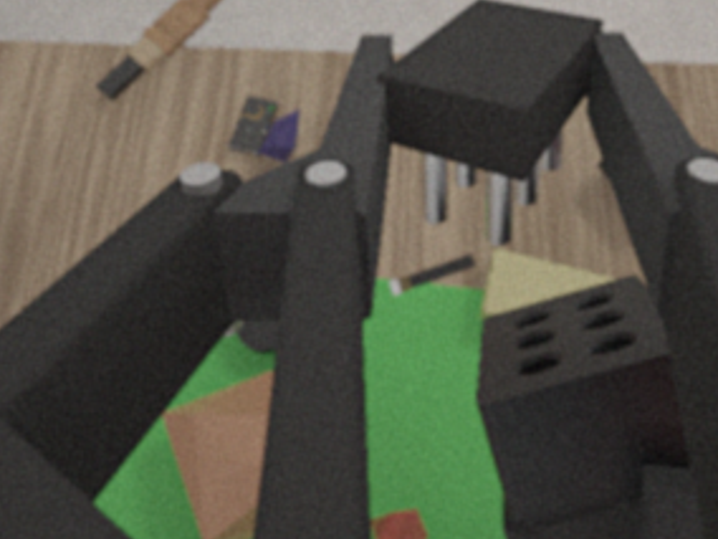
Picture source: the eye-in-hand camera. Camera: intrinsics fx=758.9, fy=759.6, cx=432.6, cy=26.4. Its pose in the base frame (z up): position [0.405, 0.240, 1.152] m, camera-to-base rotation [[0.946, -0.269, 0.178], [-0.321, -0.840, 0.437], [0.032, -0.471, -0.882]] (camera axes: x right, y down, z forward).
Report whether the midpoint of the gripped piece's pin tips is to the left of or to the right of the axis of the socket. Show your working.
Leading end at [495, 188], socket at [568, 329]
Gap along the axis ≈ 25.8 mm
Pushed straight in, it lands at [538, 328]
Its miss has a component of 27.9 px left
Scale that way ≈ 5.67 px/mm
Offset = 27.9 / 5.67 = 4.9 mm
So: left

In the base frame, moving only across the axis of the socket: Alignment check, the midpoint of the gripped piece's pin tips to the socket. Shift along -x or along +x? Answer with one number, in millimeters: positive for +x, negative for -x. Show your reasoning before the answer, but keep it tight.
Move right ≈ 4.9 mm, along [0.98, -0.07, 0.20]
Move to the far side ≈ -5.0 mm, along [0.21, 0.34, -0.92]
x: 4.9 × 0.98 + -5.0 × 0.21 = 3.8 mm
So: 3.8

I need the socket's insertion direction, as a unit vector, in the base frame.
[0.00, -0.94, -0.34]

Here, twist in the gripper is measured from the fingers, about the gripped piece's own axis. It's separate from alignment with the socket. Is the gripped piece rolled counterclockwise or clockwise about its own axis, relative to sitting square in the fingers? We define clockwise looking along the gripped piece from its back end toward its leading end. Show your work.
Across its leading end, its midline runs from [458, 177] to [534, 200]
Square in the fingers, that would run from [454, 189] to [537, 188]
So it's rolled about 28° clockwise
So: clockwise

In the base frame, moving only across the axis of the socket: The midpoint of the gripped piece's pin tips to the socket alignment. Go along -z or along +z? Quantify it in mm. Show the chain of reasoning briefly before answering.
Move right ≈ 4.9 mm, along [0.98, -0.07, 0.20]
Move to the far side ≈ -5.0 mm, along [0.21, 0.34, -0.92]
z: 4.9 × 0.2 + -5.0 × -0.92 = 5.6 mm
So: 5.6 mm +z

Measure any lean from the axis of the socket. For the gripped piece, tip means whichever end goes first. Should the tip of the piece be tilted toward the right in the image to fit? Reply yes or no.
yes

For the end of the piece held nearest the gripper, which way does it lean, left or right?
right

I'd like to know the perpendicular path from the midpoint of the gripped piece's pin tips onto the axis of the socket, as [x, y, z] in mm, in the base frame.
[3.8, -2.0, 5.6]

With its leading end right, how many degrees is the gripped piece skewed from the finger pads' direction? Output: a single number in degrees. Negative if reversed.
0

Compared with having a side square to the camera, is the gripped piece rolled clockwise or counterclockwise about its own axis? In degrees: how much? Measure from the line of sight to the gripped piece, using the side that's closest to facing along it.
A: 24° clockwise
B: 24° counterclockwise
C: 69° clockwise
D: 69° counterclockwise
A

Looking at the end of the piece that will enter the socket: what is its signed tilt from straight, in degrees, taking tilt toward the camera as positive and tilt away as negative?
-30°

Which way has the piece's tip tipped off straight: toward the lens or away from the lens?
Away from the lens, by 30°.

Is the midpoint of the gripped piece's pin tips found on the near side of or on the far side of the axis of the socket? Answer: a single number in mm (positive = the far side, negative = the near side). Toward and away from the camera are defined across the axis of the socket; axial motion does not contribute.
5.0

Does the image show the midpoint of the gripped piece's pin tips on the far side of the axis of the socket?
yes

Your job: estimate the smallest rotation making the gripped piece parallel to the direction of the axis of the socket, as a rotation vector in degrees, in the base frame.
[-32, -3, 9]

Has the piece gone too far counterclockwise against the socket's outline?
No

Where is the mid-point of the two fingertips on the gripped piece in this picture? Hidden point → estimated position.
[491, 74]

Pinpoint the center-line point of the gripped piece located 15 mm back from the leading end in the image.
[497, 117]

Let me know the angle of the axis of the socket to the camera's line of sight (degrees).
73

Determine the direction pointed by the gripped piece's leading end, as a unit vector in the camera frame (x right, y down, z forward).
[0.02, 0.92, 0.40]

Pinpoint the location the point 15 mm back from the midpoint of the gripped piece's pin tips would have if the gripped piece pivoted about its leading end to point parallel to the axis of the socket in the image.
[471, 109]

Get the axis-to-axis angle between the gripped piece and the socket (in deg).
33
